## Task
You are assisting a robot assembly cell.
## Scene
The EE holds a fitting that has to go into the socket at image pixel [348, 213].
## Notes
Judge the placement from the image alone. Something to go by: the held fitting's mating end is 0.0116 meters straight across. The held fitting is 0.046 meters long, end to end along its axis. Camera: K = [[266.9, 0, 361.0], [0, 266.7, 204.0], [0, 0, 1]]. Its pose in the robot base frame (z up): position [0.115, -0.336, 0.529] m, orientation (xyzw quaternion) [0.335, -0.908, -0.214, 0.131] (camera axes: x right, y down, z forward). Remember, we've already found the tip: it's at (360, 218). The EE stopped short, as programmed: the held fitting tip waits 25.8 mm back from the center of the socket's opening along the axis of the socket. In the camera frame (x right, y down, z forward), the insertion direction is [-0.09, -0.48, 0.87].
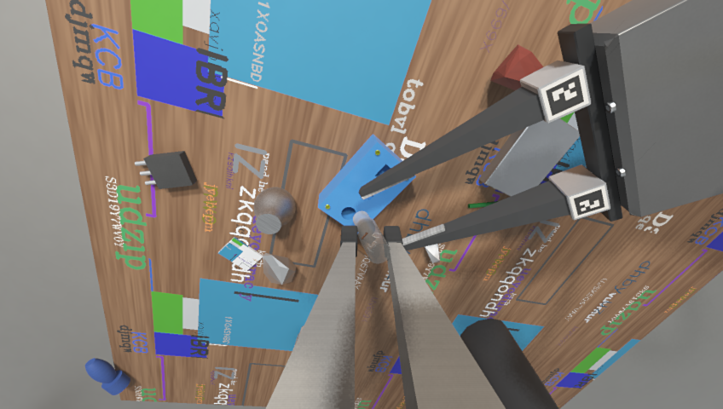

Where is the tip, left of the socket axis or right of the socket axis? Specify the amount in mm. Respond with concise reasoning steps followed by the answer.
Tip at (360, 218), socket at (348, 213)
Gap along the axis ≈ 25.8 mm
Pushed straight in, it lands at (357, 201)
Its miss has a component of 10.8 px right
Scale that way ≈ 1.25 px/mm
Offset = 10.8 / 1.25 = 8.6 mm
Answer: Right, 8.6 mm
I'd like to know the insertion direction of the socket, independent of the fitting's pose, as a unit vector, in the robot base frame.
[0.00, 0.00, -1.00]
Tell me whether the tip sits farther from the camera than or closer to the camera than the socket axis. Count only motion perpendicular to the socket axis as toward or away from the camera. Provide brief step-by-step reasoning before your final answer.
Tip at (360, 218), socket at (348, 213)
Gap along the axis ≈ 25.8 mm
Pushed straight in, it lands at (357, 201)
Its miss has a component of 10.8 px closer to the camera
Scale that way ≈ 1.09 px/mm
Offset = 10.8 / 1.09 = 9.9 mm
Answer: Closer
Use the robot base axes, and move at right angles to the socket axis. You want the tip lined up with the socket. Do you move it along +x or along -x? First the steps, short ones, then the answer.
Move right ≈ -8.6 mm, along [-0.67, -0.74, 0.00]
Move farther from the camera ≈ 10.0 mm, along [-0.74, 0.67, 0.00]
x: -8.6 × -0.67 + 10.0 × -0.74 = -1.6 mm
Answer: -x
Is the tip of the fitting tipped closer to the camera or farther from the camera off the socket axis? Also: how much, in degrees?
Farther, 4°
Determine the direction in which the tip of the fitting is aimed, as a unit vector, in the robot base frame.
[0.05, 0.16, -0.99]
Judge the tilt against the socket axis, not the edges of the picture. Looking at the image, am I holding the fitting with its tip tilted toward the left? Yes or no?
Yes
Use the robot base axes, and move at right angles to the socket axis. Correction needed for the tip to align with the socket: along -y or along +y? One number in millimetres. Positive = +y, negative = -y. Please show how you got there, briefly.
Move right ≈ -8.6 mm, along [-0.67, -0.74, 0.00]
Move farther from the camera ≈ 10.0 mm, along [-0.74, 0.67, 0.00]
y: -8.6 × -0.74 + 10.0 × 0.67 = 13.1 mm
Answer: +13.1
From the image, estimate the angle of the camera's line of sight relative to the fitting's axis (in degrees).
30°
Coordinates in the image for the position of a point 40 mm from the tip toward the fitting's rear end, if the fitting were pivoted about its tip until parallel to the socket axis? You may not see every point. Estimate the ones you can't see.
(367, 254)
